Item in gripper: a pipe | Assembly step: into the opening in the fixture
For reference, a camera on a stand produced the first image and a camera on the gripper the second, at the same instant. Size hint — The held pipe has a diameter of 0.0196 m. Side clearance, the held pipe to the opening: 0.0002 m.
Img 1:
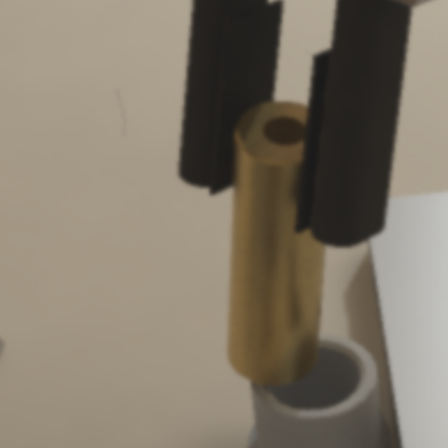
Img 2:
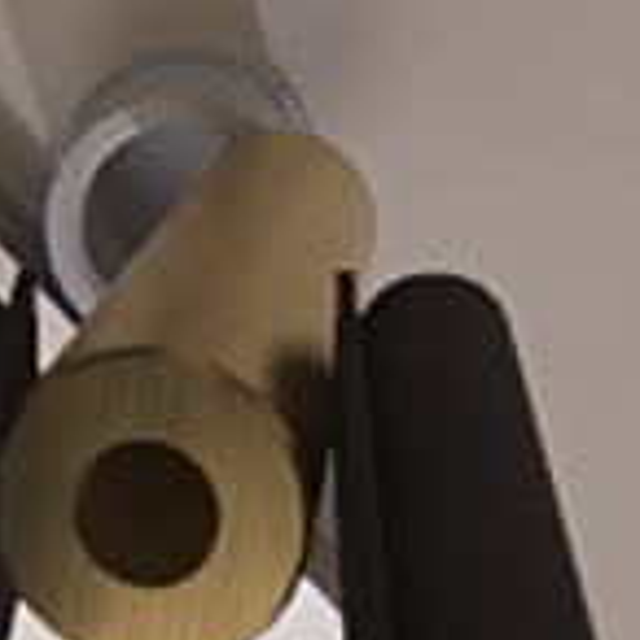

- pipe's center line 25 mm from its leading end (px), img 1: x=277, y=268
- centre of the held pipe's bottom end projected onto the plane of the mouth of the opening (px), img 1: x=273, y=357
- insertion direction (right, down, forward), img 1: [0.04, 0.79, 0.61]
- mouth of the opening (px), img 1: x=313, y=374
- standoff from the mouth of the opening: 1 mm
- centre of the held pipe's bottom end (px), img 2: x=280, y=223
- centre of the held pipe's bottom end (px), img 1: x=272, y=352
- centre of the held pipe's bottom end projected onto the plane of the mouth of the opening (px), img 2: x=280, y=220
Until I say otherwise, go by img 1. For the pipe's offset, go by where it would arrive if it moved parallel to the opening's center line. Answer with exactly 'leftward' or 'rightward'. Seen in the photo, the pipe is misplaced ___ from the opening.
leftward
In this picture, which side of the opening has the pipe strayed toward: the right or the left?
It has strayed toward the left.
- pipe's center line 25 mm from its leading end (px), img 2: x=243, y=304
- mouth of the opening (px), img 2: x=176, y=224
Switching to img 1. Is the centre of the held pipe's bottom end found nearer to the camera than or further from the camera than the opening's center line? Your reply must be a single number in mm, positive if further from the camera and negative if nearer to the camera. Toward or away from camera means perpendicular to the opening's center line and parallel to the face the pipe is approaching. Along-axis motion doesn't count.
7
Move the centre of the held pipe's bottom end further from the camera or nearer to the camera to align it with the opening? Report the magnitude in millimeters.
7 mm nearer
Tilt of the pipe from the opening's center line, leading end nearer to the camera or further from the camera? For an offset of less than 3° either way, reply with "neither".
further
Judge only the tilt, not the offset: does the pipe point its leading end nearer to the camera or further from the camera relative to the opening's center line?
further
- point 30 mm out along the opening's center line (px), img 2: x=152, y=318
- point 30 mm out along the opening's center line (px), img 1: x=303, y=266
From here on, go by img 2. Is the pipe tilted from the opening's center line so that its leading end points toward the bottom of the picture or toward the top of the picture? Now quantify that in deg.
1° up
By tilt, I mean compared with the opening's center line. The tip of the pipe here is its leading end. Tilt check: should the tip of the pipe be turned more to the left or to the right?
left
